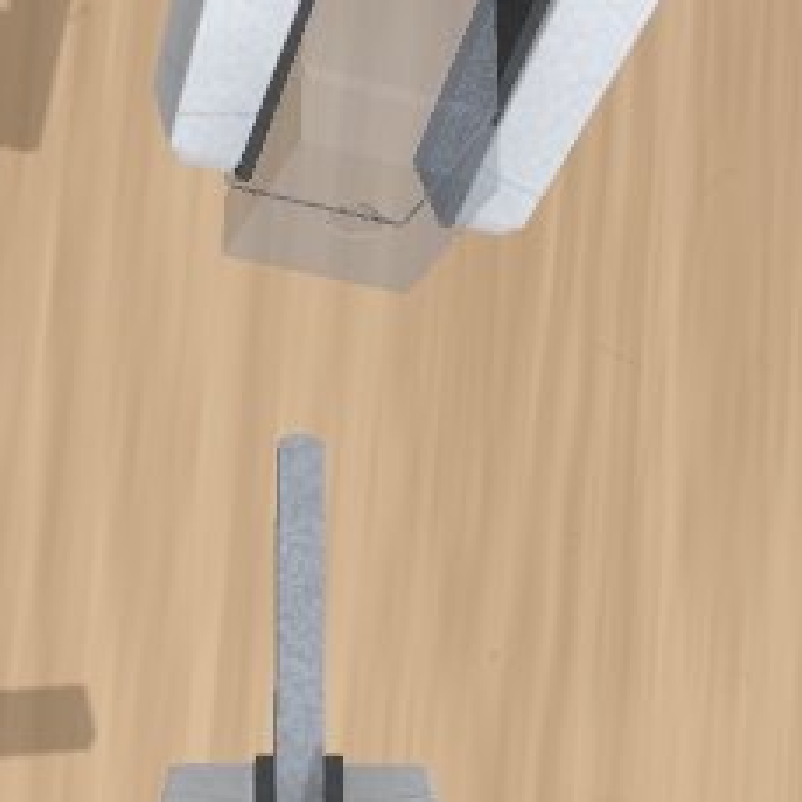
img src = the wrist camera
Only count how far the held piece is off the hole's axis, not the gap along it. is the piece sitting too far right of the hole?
no
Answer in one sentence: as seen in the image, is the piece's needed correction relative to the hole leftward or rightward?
Its needed correction is rightward.
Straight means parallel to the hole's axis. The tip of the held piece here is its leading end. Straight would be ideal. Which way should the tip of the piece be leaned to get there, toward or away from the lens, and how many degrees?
Toward the lens, 11°
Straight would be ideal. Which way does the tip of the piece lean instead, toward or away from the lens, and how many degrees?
Away from the lens, 11°
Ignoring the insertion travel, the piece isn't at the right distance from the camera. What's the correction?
Bring it closer to the camera.
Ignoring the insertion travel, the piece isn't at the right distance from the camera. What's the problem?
It's too far from the camera.
